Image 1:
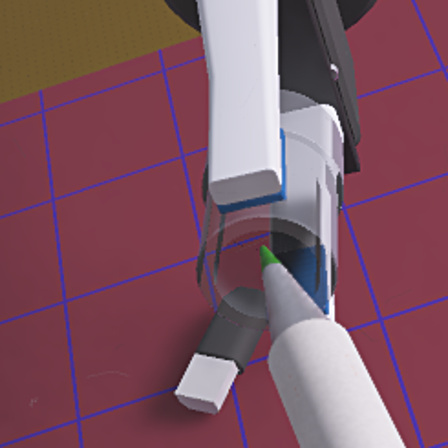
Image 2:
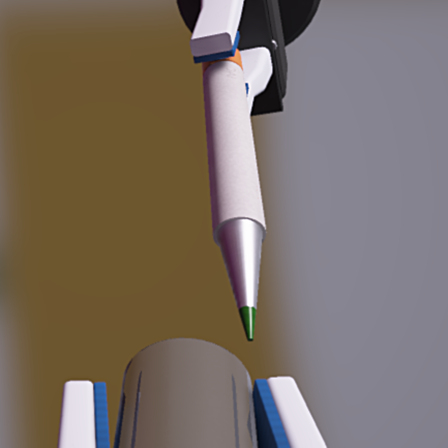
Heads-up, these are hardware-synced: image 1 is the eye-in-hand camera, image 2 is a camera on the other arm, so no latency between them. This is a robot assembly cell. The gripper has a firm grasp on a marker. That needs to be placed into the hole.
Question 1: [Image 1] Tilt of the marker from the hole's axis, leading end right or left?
Left
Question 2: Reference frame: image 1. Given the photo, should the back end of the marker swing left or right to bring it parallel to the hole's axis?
Left
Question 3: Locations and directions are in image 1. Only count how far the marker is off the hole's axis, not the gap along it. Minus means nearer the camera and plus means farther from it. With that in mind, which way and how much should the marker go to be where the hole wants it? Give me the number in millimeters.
+13.8 mm
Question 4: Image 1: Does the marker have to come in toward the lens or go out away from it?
out
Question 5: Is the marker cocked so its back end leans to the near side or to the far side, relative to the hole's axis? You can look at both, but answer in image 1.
Near side
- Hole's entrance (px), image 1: x=266, y=275
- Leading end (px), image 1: x=263, y=249
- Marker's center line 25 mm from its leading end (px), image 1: x=300, y=332
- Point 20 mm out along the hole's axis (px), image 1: x=262, y=340
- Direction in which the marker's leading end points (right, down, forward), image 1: [-0.30, -0.57, 0.77]
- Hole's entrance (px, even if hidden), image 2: x=186, y=386
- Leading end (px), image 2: x=250, y=339
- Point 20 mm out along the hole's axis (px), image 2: x=188, y=324
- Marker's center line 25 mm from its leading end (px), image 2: x=241, y=252
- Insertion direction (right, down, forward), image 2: [-0.12, 0.48, -0.87]
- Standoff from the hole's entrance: 12.1 mm
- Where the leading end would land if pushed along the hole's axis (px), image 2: x=254, y=379
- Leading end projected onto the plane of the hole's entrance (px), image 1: x=266, y=212
